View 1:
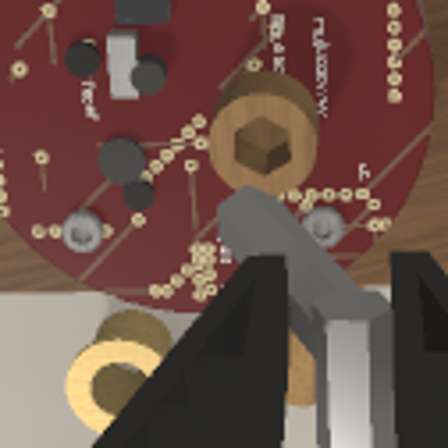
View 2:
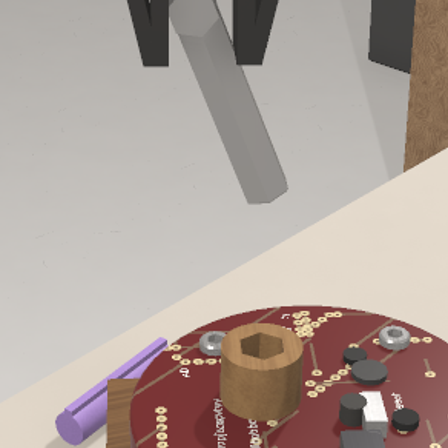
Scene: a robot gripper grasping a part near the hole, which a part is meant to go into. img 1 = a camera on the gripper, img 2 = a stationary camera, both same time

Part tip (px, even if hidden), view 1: (246, 216)
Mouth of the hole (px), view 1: (262, 146)
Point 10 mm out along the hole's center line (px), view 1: (258, 171)
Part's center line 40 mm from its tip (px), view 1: (366, 357)
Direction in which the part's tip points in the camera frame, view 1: [-0.37, -0.41, 0.83]
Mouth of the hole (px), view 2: (262, 345)
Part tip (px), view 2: (267, 193)
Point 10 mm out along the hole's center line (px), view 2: (263, 299)
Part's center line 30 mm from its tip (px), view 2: (205, 39)
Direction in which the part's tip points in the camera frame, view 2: [0.34, 0.84, 0.43]
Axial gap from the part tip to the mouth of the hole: 33 mm
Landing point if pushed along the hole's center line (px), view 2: (263, 355)
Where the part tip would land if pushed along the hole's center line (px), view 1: (261, 126)
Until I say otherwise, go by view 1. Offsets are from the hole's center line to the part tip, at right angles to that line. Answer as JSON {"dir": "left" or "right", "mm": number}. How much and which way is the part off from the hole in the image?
{"dir": "left", "mm": 1}
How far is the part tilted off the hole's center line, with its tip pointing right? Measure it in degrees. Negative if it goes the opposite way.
-20
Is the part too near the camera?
Yes
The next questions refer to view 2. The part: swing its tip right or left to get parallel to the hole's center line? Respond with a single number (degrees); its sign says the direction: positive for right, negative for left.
-21
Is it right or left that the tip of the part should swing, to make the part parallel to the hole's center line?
Left
